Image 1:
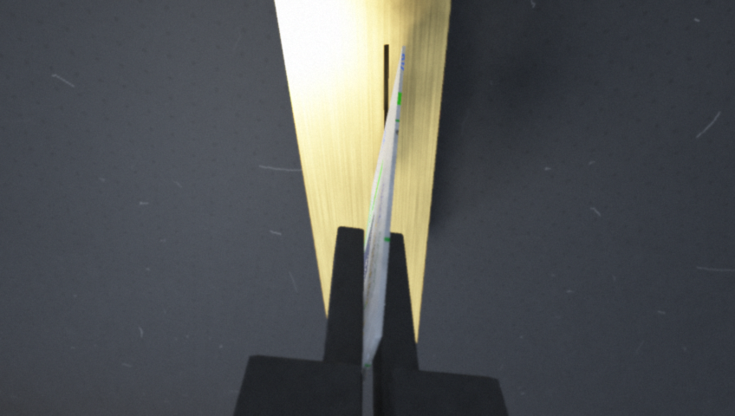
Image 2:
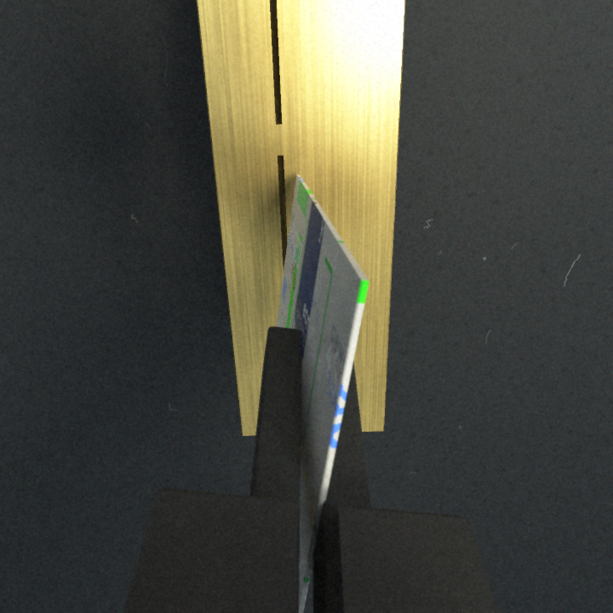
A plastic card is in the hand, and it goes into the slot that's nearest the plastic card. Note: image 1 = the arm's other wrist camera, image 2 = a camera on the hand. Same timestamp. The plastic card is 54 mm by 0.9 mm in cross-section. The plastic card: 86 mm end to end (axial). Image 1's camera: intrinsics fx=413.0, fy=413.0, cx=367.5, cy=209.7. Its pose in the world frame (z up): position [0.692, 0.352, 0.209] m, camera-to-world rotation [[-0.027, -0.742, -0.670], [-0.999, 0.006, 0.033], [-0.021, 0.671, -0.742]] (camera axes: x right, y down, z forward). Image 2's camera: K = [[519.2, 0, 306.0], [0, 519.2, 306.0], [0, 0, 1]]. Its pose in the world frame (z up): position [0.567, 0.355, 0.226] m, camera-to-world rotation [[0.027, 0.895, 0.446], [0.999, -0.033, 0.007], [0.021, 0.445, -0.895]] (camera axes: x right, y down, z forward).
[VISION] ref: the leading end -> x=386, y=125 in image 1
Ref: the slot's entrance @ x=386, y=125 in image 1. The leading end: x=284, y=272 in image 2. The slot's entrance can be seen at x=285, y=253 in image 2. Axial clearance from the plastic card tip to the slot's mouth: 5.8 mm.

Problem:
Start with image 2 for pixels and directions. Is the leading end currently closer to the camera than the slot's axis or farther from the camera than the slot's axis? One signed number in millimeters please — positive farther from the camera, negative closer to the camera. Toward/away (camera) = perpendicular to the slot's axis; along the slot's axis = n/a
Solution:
3.5
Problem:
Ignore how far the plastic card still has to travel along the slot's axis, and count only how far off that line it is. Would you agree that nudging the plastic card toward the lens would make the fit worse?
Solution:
No
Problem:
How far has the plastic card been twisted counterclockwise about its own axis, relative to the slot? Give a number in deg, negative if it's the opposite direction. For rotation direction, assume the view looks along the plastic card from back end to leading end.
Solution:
-10
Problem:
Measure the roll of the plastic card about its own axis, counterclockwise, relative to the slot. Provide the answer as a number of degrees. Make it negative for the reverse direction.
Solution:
-10
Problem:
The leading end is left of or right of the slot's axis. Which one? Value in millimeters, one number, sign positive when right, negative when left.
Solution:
0.2
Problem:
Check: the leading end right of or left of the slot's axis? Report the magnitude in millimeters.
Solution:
0.2 mm right
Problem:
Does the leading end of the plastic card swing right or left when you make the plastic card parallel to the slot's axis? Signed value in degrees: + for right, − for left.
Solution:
4
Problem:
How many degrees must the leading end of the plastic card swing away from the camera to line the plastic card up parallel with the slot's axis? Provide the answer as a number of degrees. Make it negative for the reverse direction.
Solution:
-5
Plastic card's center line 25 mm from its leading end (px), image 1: x=380, y=177
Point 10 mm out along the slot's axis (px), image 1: x=386, y=142
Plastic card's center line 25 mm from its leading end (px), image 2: x=291, y=304
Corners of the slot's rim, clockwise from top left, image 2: x=277, y=158, x=283, y=158, x=291, y=333, x=286, y=333
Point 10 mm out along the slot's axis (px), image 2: x=284, y=266
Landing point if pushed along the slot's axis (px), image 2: x=285, y=264
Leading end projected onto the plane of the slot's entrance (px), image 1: x=386, y=116
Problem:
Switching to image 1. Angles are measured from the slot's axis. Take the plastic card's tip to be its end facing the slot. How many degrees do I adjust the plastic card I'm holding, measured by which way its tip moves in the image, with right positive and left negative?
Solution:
-5°
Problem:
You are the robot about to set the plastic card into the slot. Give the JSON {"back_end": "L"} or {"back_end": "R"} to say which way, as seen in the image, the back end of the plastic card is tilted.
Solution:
{"back_end": "L"}
